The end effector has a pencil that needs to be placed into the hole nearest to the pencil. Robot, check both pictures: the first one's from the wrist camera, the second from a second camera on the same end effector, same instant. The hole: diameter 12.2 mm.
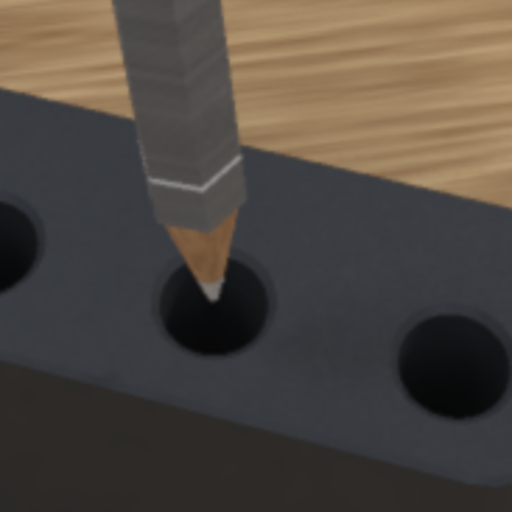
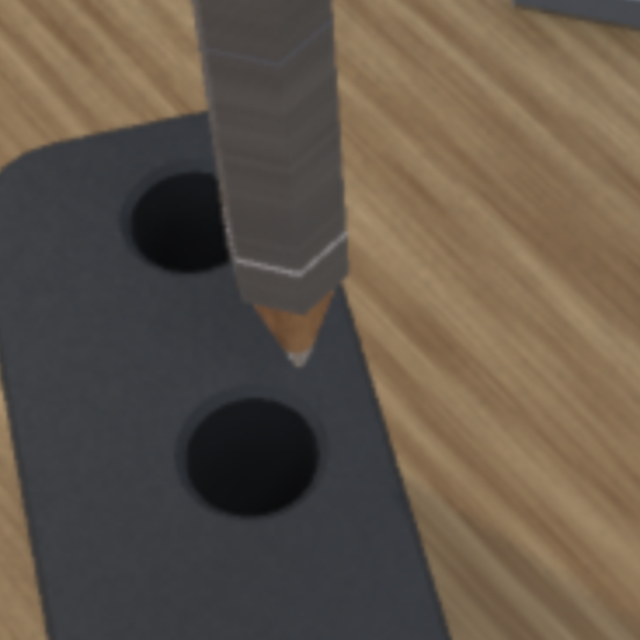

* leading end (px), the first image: [213, 295]
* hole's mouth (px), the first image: [213, 300]
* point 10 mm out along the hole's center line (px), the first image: [213, 254]
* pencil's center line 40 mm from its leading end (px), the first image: [173, 50]
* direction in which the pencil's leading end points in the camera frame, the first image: [0.08, 0.73, 0.68]
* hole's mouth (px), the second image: [252, 451]
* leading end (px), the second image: [299, 361]
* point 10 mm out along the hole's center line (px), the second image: [246, 393]
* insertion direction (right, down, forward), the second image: [0.00, 0.68, 0.73]
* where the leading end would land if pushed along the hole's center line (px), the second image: [303, 424]
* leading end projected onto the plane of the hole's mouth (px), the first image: [213, 345]

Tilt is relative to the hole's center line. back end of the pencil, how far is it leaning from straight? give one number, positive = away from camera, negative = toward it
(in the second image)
-6°

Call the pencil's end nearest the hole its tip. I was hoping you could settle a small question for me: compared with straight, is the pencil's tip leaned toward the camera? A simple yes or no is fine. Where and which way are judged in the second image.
No

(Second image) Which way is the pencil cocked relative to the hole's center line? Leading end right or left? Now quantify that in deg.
right, 1°

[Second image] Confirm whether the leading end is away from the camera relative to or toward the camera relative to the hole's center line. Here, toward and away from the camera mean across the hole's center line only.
away

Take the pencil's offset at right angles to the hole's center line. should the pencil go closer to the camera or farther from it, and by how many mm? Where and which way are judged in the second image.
closer to the camera, 2.2 mm

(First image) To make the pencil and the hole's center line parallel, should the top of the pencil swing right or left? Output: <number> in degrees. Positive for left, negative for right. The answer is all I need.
-5
